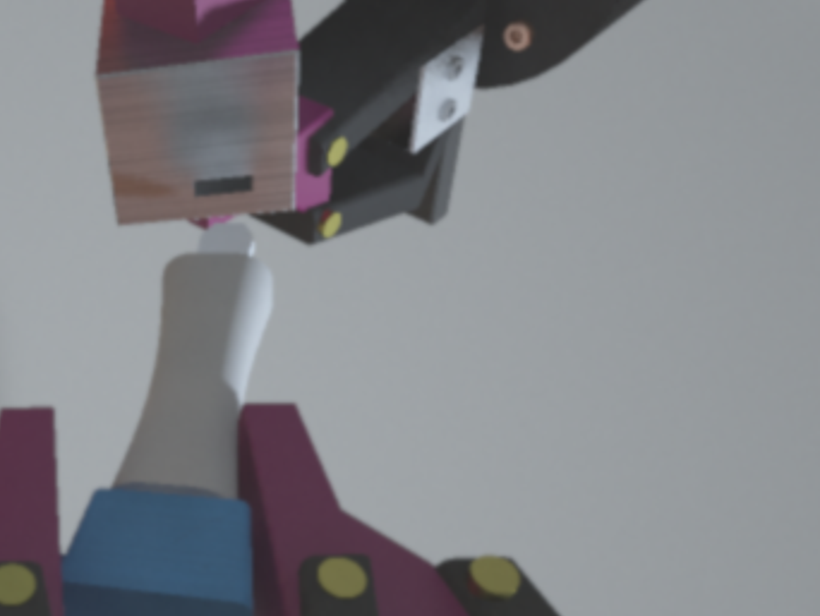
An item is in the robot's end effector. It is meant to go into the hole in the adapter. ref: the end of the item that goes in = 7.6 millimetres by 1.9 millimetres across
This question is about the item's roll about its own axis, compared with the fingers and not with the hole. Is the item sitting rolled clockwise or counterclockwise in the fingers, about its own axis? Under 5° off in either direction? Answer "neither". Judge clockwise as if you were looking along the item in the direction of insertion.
Counterclockwise
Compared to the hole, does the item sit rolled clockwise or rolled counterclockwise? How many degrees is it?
0°
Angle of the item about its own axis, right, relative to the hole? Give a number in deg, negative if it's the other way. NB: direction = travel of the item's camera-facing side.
0
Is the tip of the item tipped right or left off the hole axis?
Right
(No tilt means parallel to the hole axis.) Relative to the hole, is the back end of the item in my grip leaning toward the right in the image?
No
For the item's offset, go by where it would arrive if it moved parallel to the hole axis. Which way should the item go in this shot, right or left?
It should go left.
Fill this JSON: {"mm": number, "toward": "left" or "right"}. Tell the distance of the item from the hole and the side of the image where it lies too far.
{"mm": 0.8, "toward": "right"}
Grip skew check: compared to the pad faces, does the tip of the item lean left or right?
Right
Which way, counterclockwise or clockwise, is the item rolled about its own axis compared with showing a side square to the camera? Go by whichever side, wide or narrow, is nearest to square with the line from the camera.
Counterclockwise
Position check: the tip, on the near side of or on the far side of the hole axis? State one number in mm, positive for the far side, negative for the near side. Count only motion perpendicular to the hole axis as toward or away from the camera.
+3.4
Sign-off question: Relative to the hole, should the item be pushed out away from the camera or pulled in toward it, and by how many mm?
In toward the camera, 3.4 mm
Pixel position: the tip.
[230, 225]
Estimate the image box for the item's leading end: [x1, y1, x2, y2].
[215, 222, 244, 228]
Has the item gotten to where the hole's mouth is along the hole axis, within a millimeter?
No
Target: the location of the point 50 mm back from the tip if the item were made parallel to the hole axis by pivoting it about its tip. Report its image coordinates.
[242, 498]
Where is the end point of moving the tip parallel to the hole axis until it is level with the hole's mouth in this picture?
[229, 204]
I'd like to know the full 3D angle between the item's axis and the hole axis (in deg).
9°
